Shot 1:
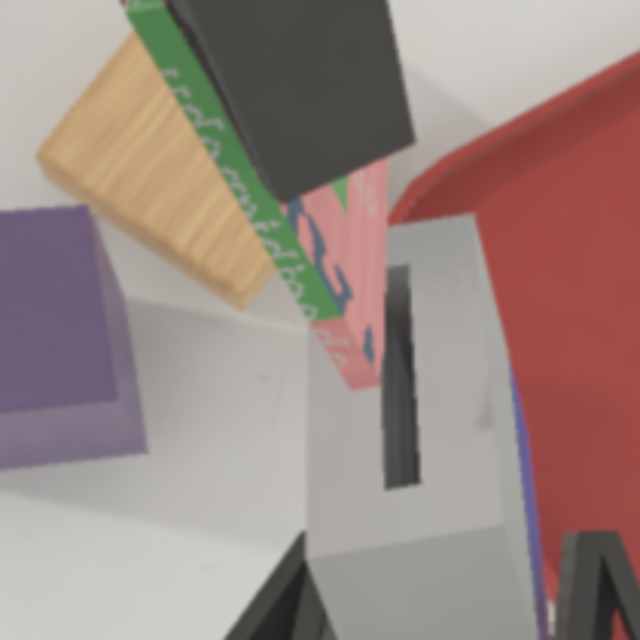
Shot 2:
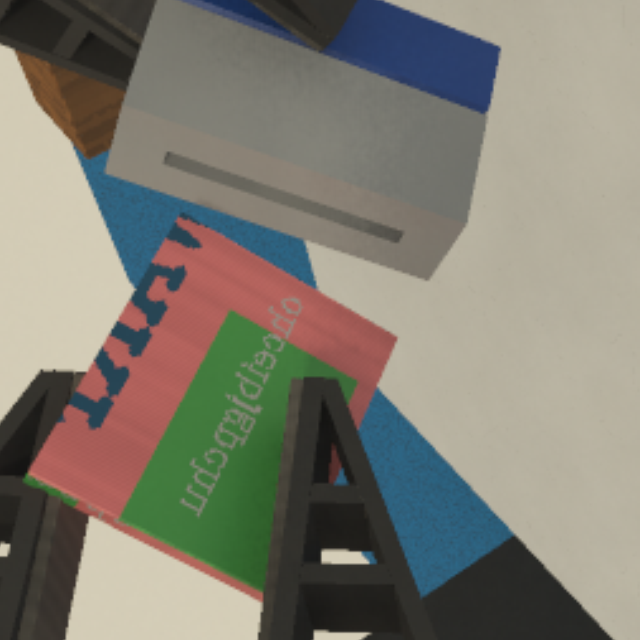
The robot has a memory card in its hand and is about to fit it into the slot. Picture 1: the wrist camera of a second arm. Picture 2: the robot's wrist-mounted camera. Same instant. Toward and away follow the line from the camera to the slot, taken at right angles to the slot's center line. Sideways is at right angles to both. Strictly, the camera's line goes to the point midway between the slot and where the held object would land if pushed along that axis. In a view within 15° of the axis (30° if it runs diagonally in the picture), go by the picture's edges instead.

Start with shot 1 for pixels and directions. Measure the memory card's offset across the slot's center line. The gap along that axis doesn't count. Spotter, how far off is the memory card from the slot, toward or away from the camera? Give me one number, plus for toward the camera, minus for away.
-2 mm
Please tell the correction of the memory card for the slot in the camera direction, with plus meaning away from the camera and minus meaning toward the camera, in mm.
-2 mm
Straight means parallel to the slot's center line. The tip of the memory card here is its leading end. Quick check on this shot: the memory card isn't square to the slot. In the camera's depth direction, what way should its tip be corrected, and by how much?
Toward the camera, 9.8°
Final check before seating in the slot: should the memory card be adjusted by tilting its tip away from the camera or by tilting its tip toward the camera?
It should be adjusted by tilting its tip 9.8° toward the camera.
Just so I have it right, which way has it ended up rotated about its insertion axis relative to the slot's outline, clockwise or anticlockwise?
Clockwise
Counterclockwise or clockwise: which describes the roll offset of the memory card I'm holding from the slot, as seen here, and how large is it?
Clockwise, 5.7°.
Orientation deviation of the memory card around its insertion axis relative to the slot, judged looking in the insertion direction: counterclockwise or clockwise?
clockwise
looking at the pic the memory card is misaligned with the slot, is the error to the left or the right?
to the right
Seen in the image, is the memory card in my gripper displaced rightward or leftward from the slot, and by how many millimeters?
Rightward, 1 mm
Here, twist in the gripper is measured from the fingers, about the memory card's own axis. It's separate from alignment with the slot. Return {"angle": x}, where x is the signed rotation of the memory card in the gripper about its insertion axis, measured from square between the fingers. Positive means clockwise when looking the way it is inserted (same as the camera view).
{"angle": 29.0}
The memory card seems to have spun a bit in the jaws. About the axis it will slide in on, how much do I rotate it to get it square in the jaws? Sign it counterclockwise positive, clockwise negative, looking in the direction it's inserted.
29.0°
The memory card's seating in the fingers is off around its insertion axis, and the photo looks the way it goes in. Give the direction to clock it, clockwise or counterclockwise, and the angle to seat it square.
counterclockwise, 29.0°
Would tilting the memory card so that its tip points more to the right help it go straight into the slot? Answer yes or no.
no
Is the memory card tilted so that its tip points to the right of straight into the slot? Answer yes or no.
yes
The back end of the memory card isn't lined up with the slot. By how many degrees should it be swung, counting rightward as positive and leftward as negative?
+7.9°
